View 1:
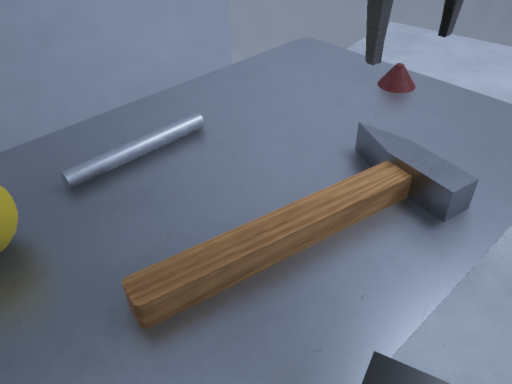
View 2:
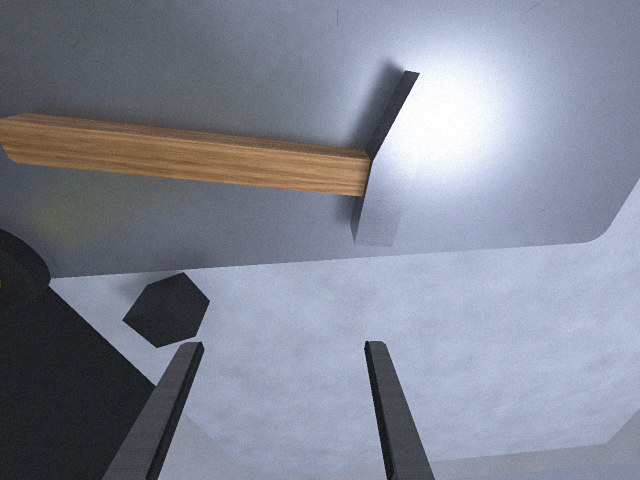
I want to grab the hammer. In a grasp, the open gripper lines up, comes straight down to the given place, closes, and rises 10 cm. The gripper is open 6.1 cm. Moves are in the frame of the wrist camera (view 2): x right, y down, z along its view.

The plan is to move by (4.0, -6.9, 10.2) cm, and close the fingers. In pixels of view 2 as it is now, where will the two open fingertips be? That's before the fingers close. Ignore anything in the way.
(314, 201) and (395, 202)

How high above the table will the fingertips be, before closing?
2.0 cm

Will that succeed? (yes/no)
no

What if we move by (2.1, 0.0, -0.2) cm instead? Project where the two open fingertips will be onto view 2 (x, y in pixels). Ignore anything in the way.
(258, 347) and (420, 346)

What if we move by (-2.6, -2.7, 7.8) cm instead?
(214, 259) and (306, 259)

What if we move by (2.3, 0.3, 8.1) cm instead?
(289, 303) and (379, 303)
